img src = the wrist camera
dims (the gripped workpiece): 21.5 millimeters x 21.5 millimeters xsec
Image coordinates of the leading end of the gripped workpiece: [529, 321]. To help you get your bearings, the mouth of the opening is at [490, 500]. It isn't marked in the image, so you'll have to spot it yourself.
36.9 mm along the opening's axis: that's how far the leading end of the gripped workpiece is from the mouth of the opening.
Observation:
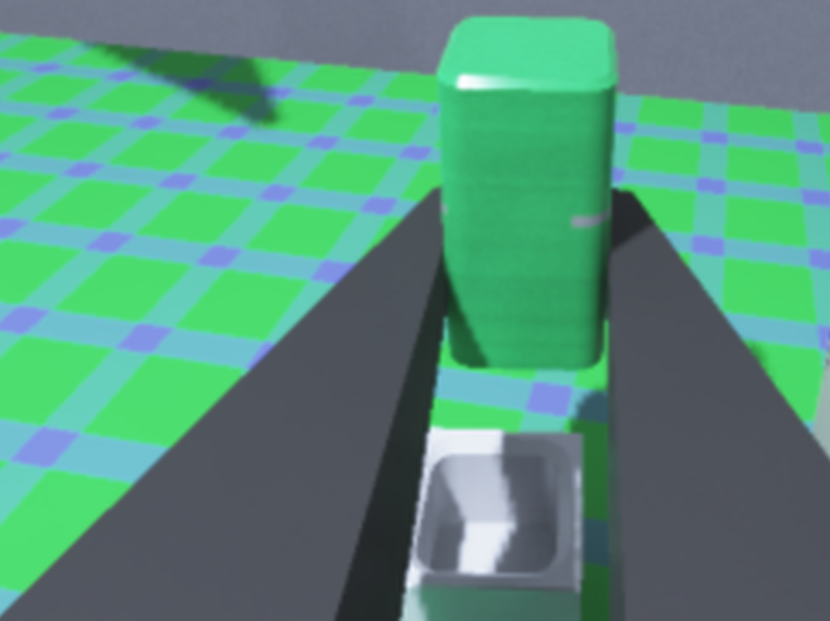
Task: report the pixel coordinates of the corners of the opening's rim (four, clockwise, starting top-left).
[433, 444], [560, 447], [556, 565], [410, 561]

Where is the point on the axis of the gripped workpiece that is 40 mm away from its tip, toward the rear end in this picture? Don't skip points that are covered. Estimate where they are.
[530, 72]

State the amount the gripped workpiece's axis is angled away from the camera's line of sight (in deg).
50 degrees

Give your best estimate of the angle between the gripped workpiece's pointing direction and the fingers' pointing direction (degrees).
96 degrees

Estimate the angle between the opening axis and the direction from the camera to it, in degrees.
40 degrees

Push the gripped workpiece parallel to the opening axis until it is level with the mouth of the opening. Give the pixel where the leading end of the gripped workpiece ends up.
[528, 501]

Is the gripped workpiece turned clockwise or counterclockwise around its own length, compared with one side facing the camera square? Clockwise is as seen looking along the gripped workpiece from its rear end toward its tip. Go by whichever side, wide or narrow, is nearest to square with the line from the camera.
clockwise
